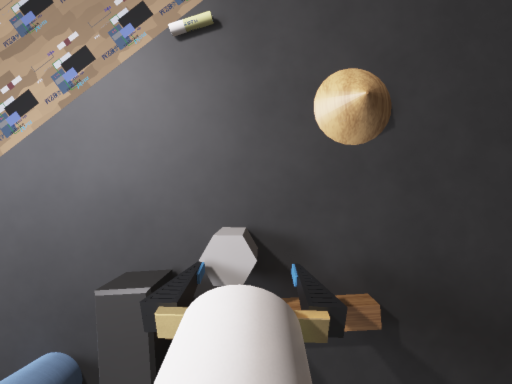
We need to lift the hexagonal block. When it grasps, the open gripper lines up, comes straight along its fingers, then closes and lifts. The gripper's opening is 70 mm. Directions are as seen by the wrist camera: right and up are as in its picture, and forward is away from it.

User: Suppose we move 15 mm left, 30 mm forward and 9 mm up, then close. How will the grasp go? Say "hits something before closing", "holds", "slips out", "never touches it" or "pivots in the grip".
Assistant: holds

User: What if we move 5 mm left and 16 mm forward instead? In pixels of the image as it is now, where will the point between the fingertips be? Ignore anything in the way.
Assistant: [243, 261]

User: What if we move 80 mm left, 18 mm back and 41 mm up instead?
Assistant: [136, 219]

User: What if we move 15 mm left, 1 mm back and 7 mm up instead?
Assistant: [229, 259]
